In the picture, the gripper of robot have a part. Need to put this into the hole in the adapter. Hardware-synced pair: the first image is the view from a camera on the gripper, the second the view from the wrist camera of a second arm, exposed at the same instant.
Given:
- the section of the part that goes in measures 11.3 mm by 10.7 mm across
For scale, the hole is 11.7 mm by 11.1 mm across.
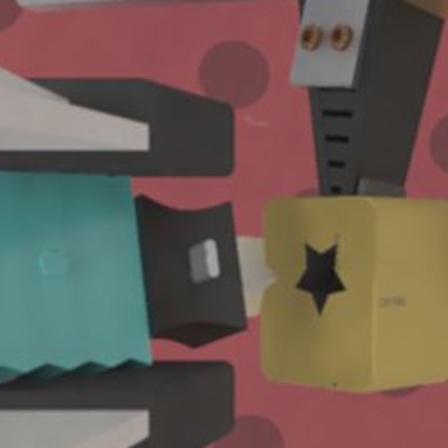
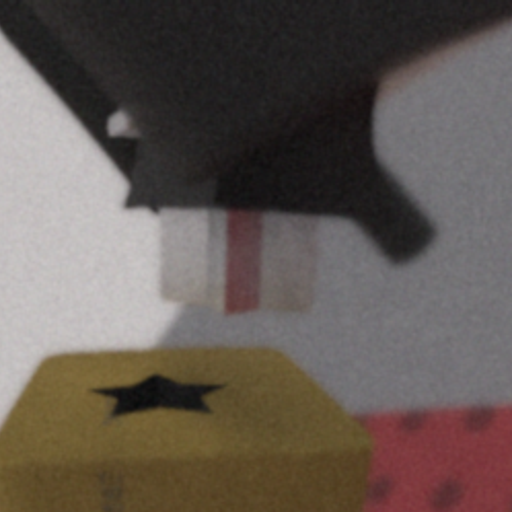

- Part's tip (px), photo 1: [254, 275]
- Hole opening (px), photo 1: [320, 276]
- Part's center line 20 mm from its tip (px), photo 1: [125, 274]
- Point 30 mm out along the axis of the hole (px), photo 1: [131, 281]
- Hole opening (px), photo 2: [158, 393]
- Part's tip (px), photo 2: [238, 302]
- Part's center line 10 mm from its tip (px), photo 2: [243, 170]
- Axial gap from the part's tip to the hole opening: 7 mm
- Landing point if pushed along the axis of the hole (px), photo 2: [235, 392]
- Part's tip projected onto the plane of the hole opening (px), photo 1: [293, 274]
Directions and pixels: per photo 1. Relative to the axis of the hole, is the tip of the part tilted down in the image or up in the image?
Down
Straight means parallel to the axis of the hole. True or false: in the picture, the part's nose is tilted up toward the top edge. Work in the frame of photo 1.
False
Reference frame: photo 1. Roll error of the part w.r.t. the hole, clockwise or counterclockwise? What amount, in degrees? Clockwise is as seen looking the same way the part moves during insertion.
16° counterclockwise
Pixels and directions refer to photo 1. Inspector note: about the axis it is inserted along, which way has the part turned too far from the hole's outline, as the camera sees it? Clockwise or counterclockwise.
counterclockwise
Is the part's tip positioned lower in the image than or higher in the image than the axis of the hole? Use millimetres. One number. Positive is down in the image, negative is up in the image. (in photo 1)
0
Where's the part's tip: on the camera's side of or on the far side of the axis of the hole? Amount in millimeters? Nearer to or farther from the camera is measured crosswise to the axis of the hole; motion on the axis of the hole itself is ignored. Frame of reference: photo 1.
6 mm to the far side
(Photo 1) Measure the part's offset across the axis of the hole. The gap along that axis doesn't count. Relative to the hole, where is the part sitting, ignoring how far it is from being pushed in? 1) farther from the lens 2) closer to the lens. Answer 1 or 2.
1
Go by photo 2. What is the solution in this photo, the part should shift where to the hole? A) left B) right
A
